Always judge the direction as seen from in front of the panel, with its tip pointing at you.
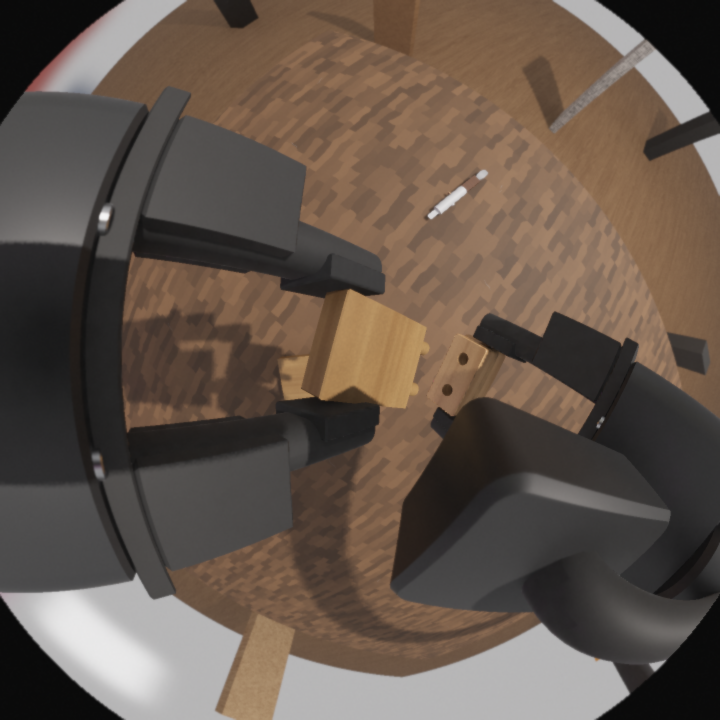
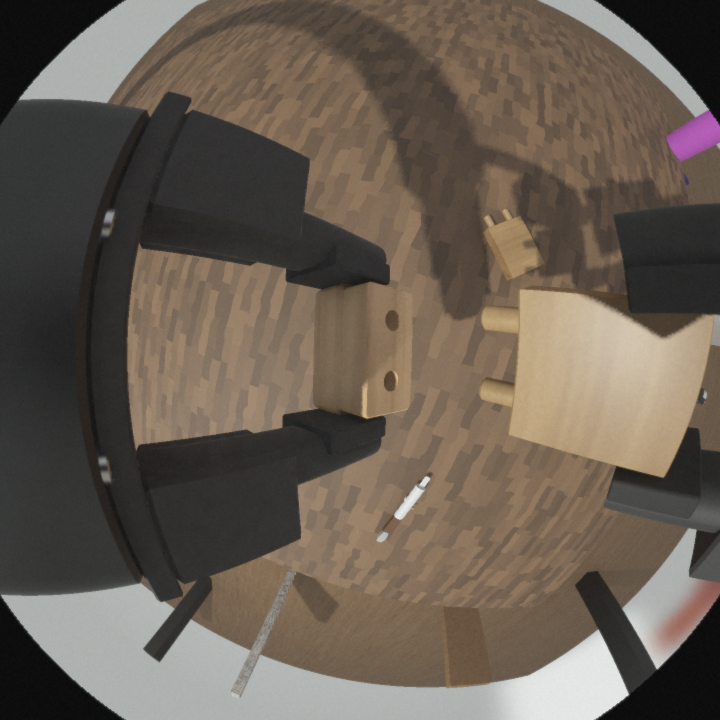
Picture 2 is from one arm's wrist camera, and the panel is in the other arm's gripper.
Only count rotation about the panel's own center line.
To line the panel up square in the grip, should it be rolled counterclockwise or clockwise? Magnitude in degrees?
6.9 degrees clockwise
